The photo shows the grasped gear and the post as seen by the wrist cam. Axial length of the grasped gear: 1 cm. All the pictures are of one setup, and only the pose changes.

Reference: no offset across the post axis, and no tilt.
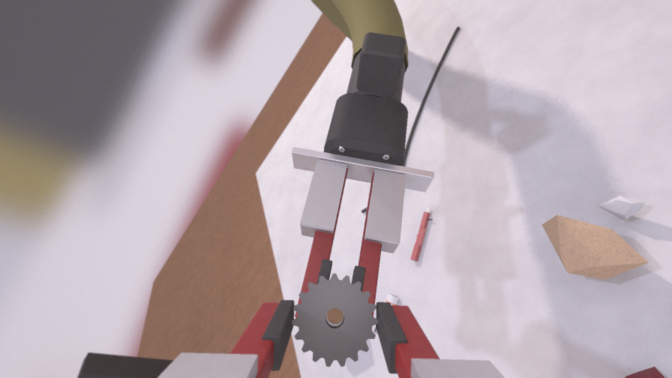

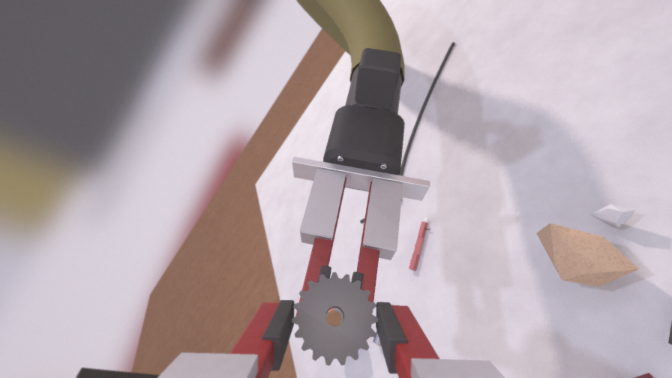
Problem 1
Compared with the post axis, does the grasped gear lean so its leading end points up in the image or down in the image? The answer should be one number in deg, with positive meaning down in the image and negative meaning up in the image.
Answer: 4
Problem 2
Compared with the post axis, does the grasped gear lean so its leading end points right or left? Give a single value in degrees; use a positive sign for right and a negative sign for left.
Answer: 0
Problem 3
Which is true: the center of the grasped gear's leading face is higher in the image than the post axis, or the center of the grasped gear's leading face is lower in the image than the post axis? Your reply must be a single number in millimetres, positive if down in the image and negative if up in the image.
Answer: -1
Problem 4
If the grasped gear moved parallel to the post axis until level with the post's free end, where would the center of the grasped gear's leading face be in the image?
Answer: (334, 316)

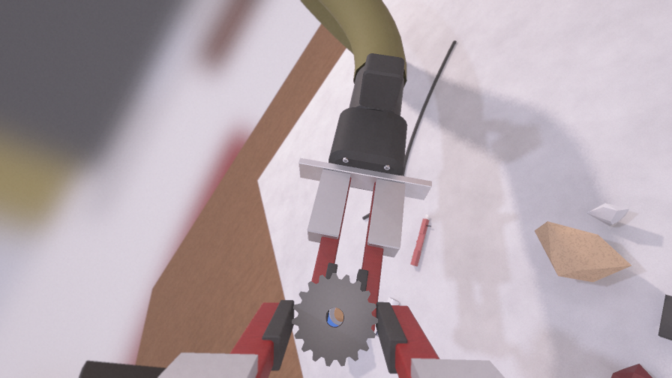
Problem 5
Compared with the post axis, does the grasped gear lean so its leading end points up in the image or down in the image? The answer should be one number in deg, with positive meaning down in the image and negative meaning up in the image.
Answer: 2
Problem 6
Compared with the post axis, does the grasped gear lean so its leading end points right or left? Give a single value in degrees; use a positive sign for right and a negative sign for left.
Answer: 0
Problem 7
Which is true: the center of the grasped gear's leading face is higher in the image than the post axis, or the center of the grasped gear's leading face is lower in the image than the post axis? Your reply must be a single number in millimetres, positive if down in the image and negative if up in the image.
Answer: 0
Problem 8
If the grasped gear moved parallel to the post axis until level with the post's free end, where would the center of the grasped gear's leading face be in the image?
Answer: (334, 314)

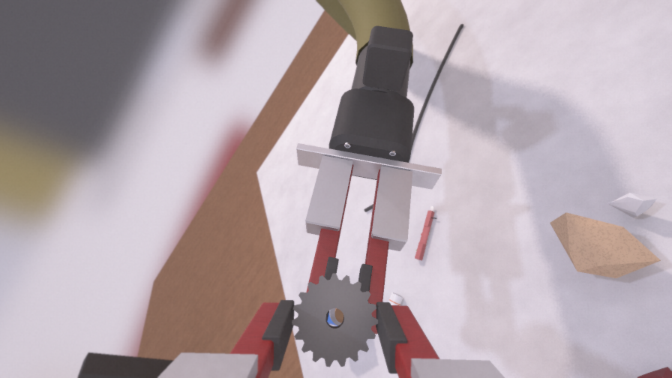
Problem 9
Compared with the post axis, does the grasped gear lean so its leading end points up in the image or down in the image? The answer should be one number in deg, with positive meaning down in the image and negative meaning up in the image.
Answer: 0
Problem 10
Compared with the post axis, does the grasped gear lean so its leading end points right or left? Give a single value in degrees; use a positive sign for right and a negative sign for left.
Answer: 0
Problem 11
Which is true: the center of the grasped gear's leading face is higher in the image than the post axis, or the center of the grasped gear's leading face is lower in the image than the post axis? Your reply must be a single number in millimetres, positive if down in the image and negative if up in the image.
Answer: 1
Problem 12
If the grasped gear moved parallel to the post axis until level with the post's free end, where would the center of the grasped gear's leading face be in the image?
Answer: (334, 315)

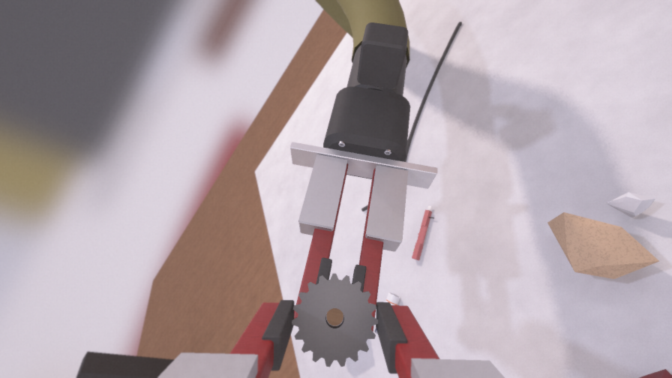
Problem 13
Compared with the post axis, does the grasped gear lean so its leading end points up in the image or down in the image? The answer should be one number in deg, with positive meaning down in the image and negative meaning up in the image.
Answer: 0
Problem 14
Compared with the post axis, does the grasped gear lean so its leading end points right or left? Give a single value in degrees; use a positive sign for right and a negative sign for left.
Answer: 0
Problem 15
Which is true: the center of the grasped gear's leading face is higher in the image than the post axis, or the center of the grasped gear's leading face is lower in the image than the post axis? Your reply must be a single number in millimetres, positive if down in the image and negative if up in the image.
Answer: 0
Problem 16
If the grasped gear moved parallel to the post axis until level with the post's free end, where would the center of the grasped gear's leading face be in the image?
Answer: (334, 316)

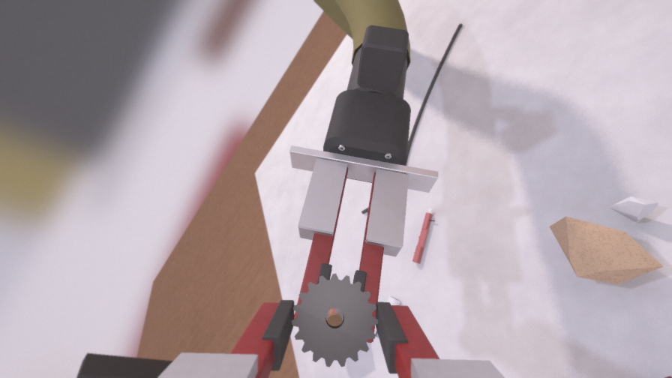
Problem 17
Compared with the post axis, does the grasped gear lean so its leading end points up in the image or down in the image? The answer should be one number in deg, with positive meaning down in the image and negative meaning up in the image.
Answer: 0
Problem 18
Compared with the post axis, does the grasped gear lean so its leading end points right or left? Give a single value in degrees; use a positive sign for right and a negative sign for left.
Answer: -1
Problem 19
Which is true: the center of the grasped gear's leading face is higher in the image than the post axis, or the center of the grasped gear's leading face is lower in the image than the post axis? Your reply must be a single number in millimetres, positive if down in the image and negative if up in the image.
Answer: -3
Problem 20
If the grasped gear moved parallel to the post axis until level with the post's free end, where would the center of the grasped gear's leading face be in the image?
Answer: (334, 316)

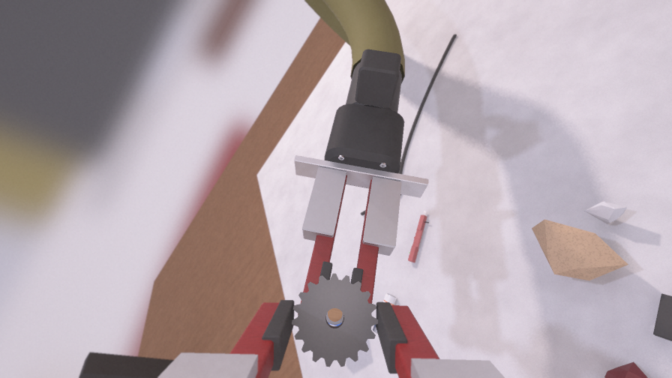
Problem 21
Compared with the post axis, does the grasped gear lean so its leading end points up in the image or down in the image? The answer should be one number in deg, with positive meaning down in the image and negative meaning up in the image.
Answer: 0
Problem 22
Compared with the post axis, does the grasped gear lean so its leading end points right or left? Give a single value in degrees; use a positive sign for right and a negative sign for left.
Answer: 0
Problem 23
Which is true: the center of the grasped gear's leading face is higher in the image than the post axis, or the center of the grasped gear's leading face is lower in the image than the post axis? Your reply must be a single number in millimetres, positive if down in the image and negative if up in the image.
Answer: 0
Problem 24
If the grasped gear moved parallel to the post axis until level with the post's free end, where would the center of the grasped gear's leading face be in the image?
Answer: (335, 313)

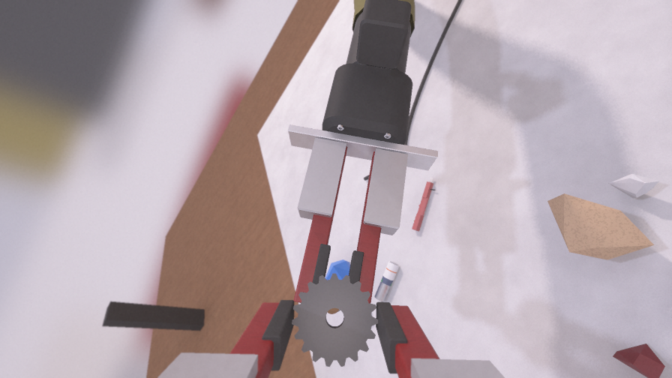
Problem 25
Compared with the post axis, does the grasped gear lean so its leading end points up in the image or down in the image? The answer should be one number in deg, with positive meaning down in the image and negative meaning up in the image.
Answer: 9
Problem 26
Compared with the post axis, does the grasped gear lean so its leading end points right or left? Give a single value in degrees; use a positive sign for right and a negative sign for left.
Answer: 0
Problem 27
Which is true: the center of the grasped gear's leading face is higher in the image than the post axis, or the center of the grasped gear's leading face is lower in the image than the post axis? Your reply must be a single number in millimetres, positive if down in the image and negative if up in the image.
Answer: 3
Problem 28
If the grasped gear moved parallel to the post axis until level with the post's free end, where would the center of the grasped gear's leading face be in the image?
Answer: (335, 312)
